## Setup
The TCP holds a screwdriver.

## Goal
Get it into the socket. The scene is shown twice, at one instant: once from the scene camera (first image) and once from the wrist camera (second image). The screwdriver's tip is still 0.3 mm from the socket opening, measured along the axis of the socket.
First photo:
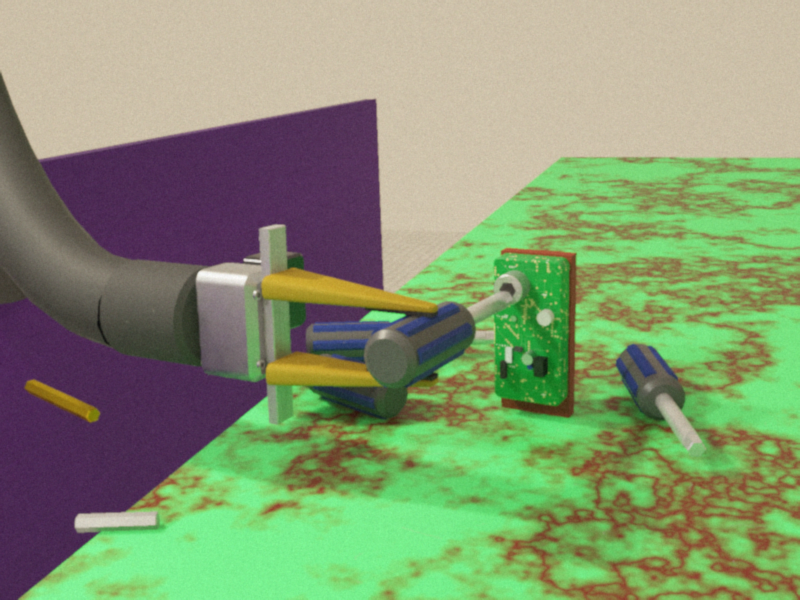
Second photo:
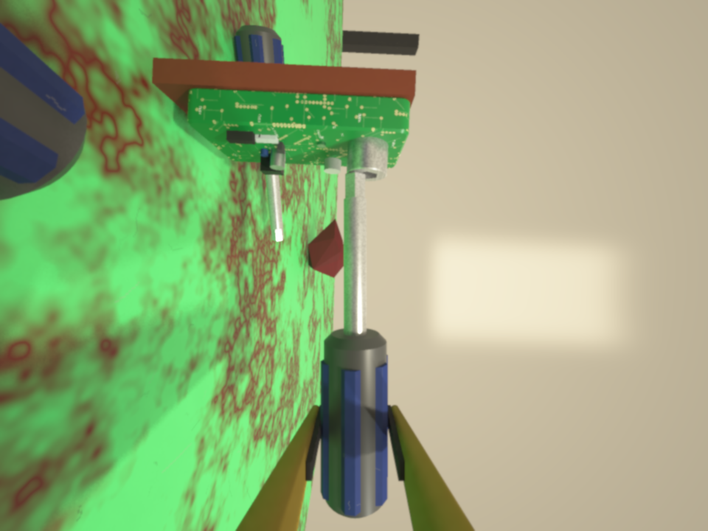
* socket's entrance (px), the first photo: (507, 290)
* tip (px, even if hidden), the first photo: (505, 298)
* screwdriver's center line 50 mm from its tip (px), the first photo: (466, 319)
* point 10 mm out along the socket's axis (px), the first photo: (500, 294)
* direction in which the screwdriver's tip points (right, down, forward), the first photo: [0.48, -0.20, 0.86]
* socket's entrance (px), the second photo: (366, 175)
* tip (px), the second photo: (355, 174)
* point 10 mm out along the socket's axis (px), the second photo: (365, 200)
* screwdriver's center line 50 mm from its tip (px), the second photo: (355, 298)
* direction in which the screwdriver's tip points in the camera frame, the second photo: [0.00, -1.00, 0.00]
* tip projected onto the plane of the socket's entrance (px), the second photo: (355, 174)
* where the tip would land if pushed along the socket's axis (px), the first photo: (505, 298)
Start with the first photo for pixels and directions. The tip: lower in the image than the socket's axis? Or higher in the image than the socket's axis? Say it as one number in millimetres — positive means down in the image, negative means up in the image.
4.7
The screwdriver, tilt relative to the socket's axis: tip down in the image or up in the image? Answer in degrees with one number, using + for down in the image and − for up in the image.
3
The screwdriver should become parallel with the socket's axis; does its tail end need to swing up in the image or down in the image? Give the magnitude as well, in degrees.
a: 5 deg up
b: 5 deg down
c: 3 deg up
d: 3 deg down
d
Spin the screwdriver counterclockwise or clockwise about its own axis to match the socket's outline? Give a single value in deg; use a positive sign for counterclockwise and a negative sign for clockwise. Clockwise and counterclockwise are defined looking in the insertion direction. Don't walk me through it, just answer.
0
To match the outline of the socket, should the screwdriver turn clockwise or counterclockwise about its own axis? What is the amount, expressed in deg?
0 deg
